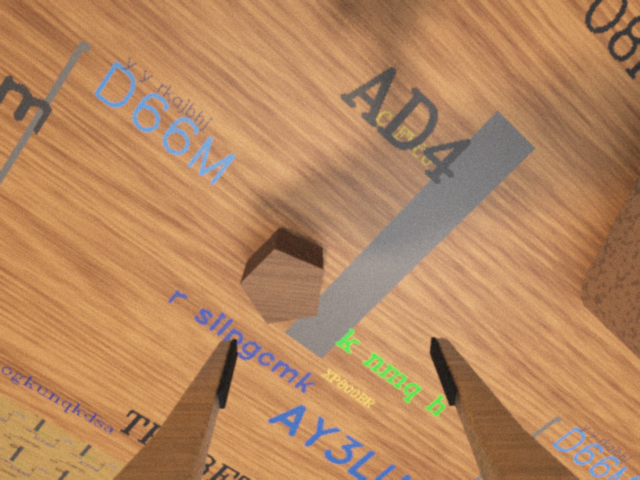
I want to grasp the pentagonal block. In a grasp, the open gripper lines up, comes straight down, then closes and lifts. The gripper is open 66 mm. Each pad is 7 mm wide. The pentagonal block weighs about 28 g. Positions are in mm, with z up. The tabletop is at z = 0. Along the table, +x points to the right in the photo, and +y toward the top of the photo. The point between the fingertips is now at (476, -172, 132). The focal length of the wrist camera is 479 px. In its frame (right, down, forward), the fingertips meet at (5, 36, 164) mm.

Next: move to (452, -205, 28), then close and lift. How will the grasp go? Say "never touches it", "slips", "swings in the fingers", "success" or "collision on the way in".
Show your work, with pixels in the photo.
Open fingertips: (226, 288) and (342, 287)
Their height above the table: 28 mm
Way in: clear.
The fingers overlap it by 4 mm from their tips.
Width at the pads: 44 mm
Once gripped, the pads press on it about 20° from head-on.
Weight: about 28 g
Center of mass: (285, 276), 1 mm horizontally from the middle of where it's gripped
The pads can hold that.
Answer: success

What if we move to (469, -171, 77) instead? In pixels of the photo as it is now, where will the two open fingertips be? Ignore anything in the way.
(239, 273) and (387, 272)

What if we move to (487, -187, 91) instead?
(278, 321) and (430, 319)
